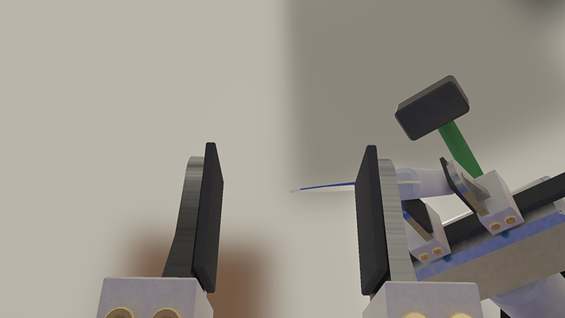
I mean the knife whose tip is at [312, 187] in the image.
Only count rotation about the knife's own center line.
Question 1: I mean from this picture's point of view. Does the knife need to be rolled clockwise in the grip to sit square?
No
